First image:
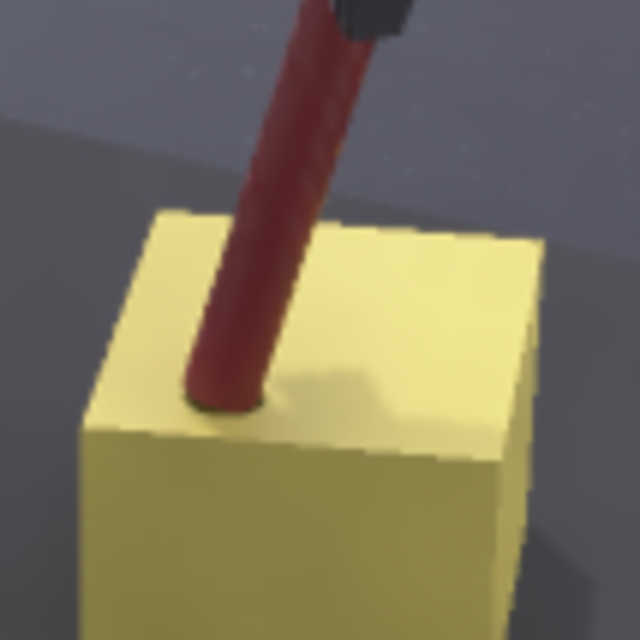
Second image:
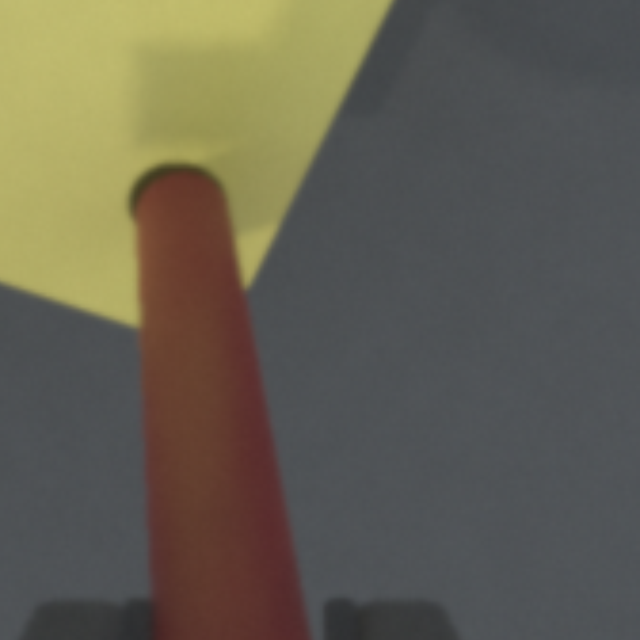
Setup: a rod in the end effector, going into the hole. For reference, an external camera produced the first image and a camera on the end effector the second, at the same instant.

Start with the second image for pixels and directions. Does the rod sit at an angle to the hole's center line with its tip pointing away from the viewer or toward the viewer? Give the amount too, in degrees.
Away, 14 degrees

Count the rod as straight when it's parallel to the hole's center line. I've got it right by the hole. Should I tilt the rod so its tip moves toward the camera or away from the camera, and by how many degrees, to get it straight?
Tip toward the camera, 14°

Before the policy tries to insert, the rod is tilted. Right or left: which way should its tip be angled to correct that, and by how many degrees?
Right, 5 degrees

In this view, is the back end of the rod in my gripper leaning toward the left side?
No
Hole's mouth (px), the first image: [224, 396]
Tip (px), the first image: [220, 389]
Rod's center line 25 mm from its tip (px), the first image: [272, 229]
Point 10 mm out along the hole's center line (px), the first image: [226, 329]
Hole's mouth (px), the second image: [177, 204]
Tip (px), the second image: [182, 219]
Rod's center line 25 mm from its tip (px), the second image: [197, 346]
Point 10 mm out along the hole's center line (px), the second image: [173, 268]
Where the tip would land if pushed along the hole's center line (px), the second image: [183, 210]
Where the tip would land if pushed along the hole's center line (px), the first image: [220, 399]

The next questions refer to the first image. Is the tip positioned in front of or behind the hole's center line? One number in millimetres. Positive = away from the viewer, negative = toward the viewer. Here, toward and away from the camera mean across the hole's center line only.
-1

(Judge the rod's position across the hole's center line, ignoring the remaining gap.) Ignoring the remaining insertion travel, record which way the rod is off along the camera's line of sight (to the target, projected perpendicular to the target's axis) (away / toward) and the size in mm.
Toward, 1 mm
